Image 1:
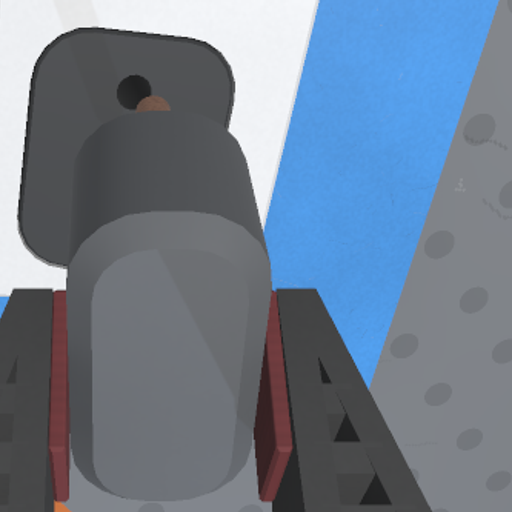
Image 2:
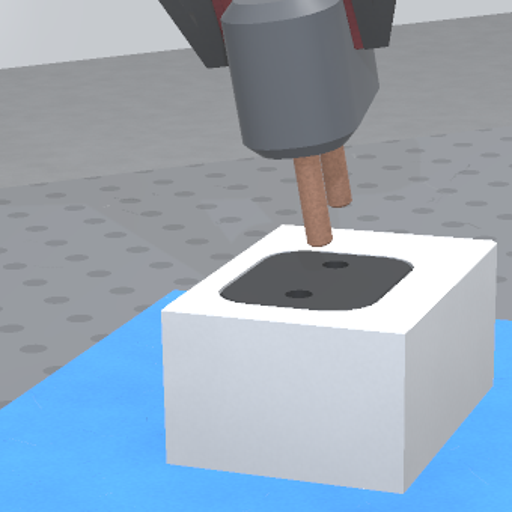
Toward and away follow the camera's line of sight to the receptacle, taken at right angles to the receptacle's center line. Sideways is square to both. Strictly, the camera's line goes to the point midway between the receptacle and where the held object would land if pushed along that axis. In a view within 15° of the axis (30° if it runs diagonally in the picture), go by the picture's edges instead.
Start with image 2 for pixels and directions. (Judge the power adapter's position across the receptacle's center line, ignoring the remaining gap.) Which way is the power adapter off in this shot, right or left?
It's off to the right.

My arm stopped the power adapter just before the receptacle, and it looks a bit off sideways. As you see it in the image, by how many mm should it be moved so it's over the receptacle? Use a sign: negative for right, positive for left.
+2 mm

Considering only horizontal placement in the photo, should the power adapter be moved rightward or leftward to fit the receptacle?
It should be moved leftward.

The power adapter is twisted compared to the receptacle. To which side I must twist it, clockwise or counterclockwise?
Clockwise

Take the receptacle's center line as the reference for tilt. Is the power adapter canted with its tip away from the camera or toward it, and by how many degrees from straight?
Tip away from the camera, 4°

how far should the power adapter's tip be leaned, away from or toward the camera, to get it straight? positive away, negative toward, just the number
-4°

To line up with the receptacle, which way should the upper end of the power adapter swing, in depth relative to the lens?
Away from the lens

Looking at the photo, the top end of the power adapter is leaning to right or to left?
left

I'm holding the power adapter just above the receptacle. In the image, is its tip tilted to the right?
Yes

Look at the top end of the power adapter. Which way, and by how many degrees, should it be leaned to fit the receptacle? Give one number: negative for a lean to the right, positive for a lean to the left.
-9°
